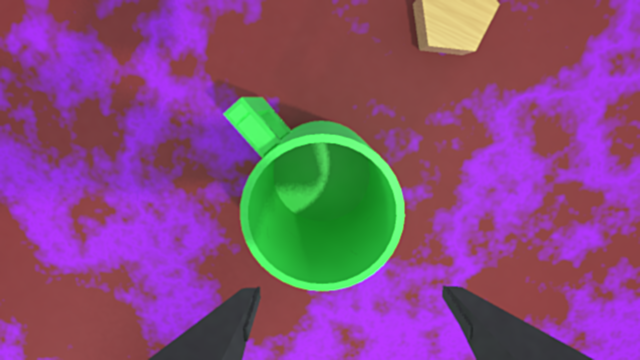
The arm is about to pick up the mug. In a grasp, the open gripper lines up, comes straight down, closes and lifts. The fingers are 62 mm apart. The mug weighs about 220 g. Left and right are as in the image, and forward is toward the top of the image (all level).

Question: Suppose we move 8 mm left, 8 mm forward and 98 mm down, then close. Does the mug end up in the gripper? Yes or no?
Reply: No

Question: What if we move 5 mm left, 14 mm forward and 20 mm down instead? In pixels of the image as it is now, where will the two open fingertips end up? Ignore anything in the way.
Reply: (254, 232) and (414, 231)

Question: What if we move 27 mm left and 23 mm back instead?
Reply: (188, 351) and (361, 350)
